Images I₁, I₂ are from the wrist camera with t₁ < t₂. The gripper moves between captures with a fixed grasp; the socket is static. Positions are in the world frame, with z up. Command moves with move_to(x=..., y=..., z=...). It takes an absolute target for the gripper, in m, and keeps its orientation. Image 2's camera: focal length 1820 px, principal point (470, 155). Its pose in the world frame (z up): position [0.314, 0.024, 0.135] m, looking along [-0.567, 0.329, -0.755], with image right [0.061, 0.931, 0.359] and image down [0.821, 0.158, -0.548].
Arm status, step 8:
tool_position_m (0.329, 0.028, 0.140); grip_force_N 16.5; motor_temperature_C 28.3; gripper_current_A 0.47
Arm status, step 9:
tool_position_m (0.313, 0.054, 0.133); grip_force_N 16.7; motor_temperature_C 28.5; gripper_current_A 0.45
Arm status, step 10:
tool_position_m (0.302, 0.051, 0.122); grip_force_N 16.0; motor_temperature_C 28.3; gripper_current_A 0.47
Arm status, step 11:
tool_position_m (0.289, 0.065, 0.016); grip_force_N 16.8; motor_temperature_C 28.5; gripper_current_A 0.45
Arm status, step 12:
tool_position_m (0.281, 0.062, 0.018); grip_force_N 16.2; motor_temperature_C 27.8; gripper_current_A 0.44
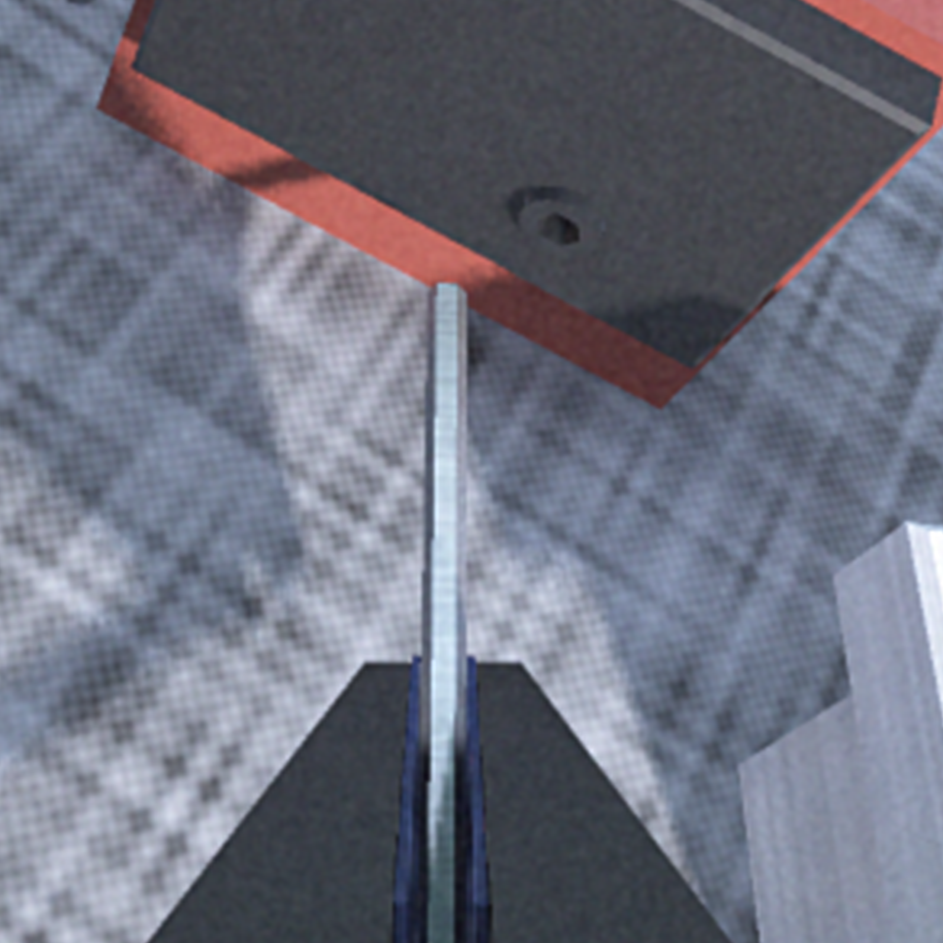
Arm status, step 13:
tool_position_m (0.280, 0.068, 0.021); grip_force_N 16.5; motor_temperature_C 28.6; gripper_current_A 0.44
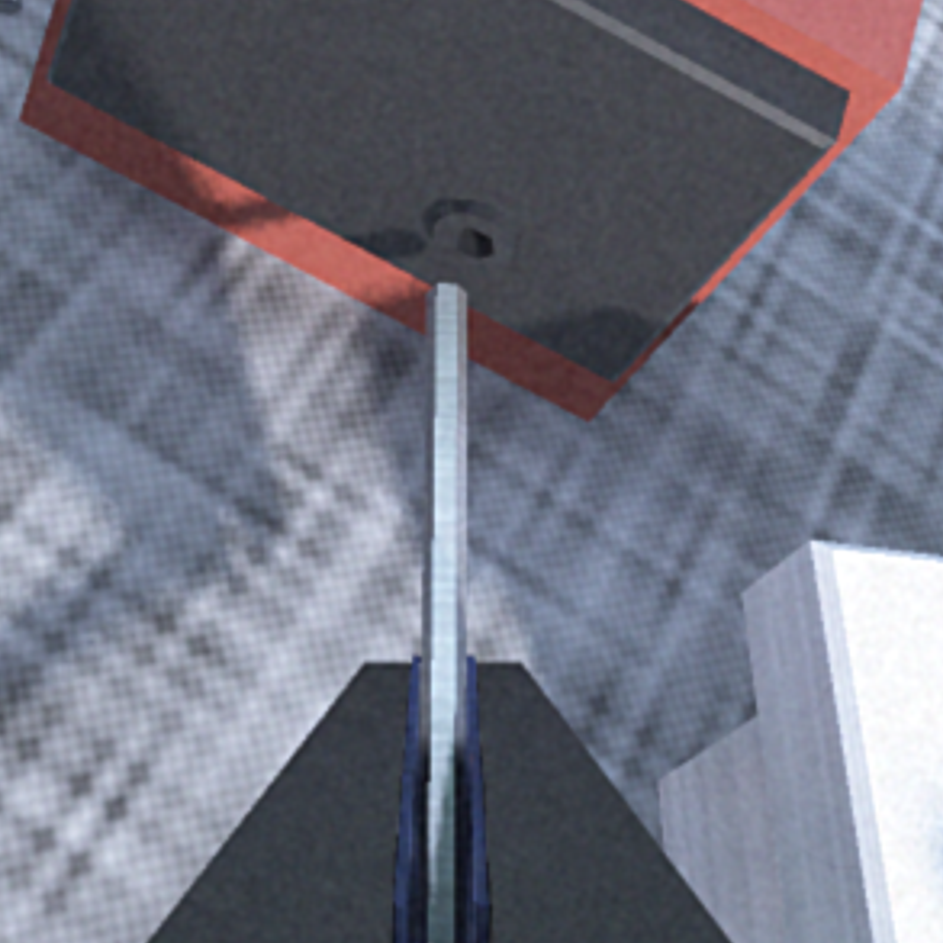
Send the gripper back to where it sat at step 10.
move_to(x=0.302, y=0.051, z=0.122)
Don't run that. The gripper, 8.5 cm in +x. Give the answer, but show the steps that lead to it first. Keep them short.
Now at (0.280, 0.068, 0.021)
Move by (0.085, 0.000, 0.000)
x: 0.280 + 0.085 = 0.365
y: 0.068 + 0.000 = 0.068
z: 0.021 + 0.000 = 0.021
=> move_to(x=0.365, y=0.068, z=0.021)
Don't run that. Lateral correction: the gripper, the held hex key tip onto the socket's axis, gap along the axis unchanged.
move_to(x=0.280, y=0.068, z=0.023)
